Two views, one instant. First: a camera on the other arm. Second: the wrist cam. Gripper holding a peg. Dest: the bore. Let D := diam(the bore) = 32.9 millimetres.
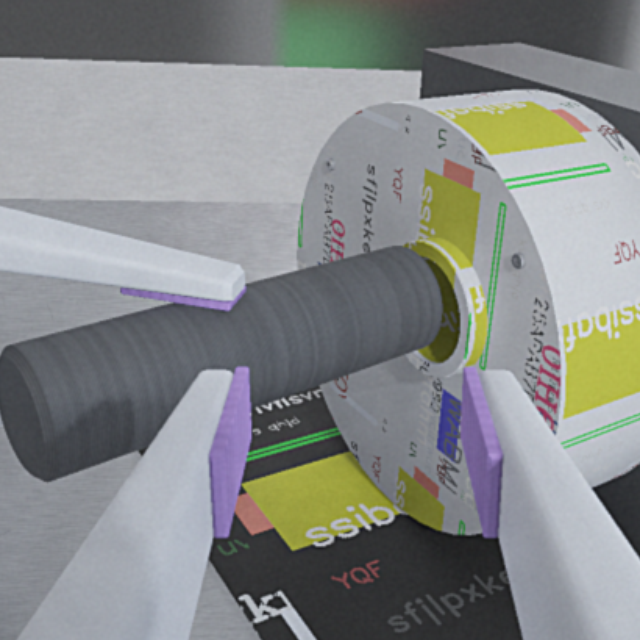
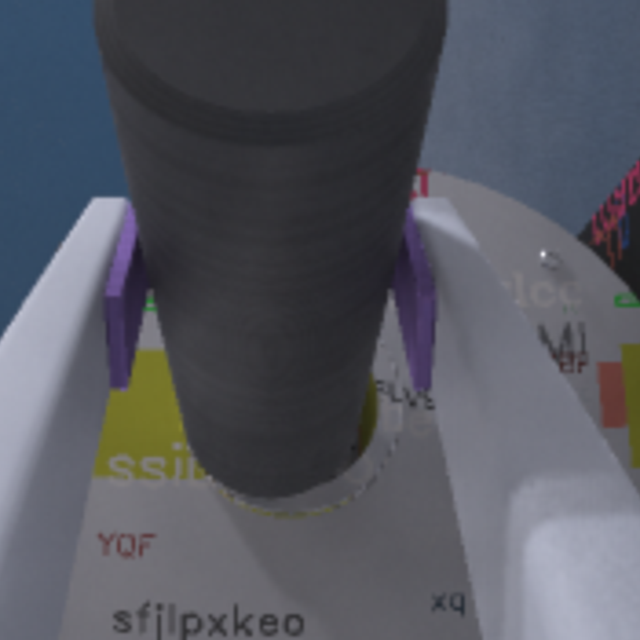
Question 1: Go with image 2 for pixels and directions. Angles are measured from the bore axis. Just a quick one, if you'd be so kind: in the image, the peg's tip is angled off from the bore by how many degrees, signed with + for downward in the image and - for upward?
+7°
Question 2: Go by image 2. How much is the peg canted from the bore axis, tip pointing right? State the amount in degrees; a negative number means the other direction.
1
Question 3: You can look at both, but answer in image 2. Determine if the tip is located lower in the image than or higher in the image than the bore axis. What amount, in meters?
Lower, 0.0036 m
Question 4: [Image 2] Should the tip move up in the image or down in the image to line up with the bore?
Up
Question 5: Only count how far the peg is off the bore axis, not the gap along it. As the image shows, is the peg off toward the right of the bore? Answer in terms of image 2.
No
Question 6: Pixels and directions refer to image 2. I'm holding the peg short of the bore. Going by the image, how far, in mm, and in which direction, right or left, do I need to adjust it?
3.8 mm, right
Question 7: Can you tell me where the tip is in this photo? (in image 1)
[409, 296]
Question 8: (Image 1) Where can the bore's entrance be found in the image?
[425, 310]
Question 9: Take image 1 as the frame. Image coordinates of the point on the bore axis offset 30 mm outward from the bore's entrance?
[340, 331]
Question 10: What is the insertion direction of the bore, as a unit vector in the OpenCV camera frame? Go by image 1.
[0.84, -0.20, 0.51]
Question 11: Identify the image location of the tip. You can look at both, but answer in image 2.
[270, 417]
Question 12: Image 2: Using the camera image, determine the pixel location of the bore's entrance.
[291, 402]
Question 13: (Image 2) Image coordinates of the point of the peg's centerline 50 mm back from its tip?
[270, 305]
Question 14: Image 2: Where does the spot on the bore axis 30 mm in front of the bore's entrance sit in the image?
[296, 362]
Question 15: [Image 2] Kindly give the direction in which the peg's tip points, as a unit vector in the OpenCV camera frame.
[0.00, 0.55, 0.84]
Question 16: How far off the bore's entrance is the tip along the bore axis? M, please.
0.0037 m
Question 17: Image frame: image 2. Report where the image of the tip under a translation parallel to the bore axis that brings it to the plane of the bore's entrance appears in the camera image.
[270, 421]
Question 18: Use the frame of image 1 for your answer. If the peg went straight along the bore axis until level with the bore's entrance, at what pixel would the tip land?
[419, 294]
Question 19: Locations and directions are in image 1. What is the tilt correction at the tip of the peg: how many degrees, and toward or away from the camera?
6° toward the camera
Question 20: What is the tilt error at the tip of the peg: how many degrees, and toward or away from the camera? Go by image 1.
6° away from the camera
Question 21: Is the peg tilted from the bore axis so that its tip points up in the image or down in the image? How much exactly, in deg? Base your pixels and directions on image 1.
Up, 3 degrees
